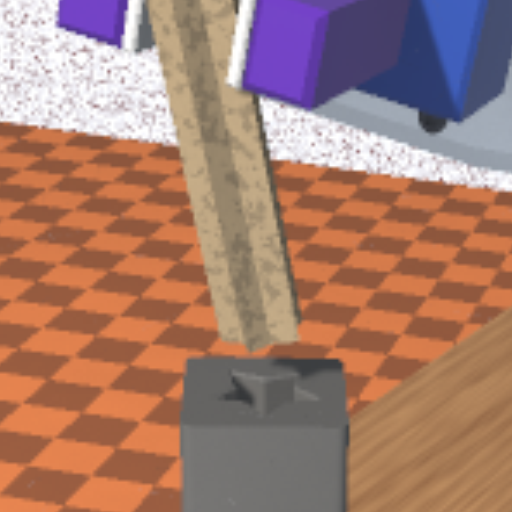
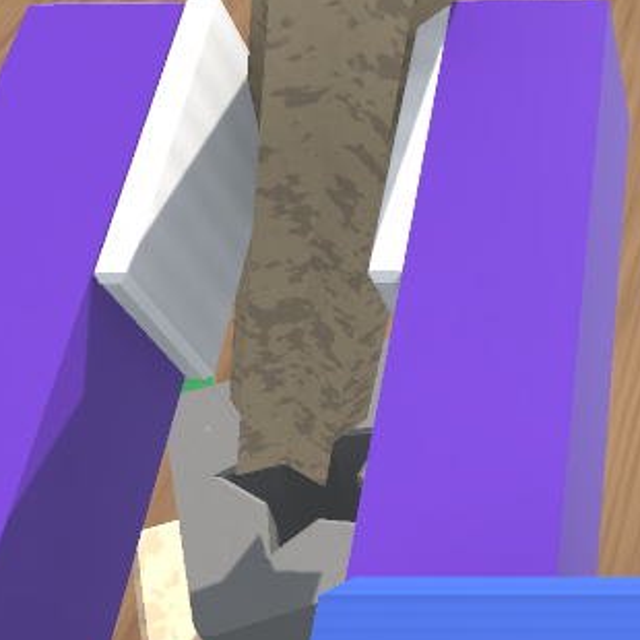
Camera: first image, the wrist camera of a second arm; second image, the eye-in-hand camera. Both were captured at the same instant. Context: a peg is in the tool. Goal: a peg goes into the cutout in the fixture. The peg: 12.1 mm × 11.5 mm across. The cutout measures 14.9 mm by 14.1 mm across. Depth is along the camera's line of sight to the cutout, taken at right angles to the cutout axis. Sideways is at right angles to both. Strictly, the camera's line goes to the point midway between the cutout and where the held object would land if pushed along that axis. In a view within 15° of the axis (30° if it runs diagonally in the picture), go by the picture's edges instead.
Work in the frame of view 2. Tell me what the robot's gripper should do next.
Swing the peg's tail end 11 deg left, pivoting on its tip. Turn it 22 deg counterclockwise, as seen from its tail end. Shift the peg 0.7 mm to the near side. Then slide it straight in.
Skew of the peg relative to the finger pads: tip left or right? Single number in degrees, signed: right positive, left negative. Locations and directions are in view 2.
-20
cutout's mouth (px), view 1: (265, 390)
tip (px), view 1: (265, 335)
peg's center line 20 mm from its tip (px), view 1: (237, 201)
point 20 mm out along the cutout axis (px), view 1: (265, 259)
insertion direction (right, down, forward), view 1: [-0.09, 0.88, 0.47]
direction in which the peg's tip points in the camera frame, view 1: [0.10, 0.87, 0.49]
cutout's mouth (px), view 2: (308, 475)
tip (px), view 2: (294, 428)
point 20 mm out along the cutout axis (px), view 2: (277, 377)
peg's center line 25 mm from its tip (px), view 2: (314, 273)
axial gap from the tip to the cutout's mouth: 8.9 mm
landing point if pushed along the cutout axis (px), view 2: (307, 468)
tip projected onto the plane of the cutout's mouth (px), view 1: (265, 392)
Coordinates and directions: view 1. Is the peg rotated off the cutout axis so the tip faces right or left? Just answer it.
right
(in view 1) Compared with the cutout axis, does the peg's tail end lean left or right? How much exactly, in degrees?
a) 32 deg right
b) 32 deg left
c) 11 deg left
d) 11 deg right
c
